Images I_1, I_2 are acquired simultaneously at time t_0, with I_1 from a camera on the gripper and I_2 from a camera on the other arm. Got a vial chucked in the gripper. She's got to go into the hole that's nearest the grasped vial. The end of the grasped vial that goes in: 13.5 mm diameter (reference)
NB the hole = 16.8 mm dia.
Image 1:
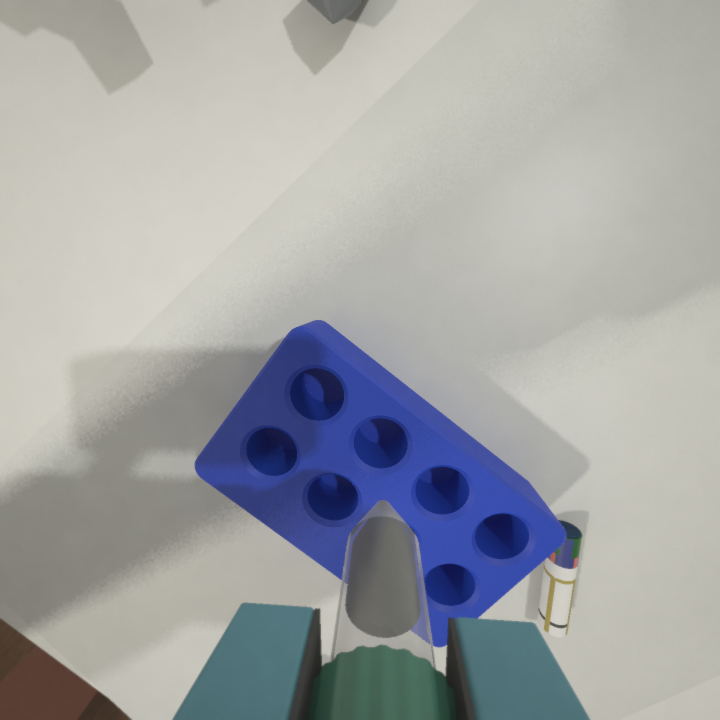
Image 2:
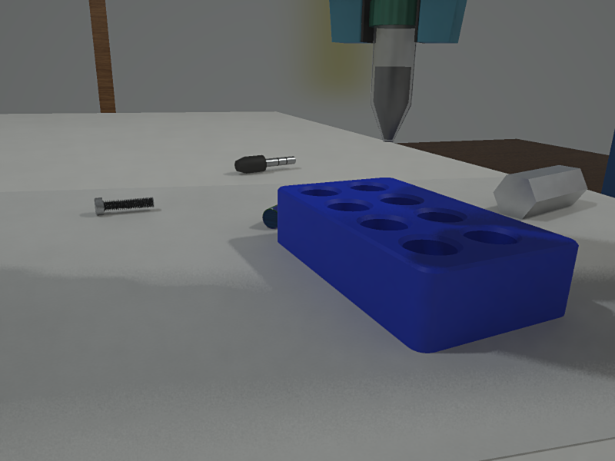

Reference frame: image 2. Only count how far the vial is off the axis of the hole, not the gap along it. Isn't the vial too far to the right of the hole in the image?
No
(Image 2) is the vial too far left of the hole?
yes
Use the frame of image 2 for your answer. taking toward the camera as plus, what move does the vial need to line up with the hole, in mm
+1.2 mm
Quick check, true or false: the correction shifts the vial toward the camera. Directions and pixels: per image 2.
True
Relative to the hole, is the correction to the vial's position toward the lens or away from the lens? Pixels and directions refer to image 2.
Toward the lens
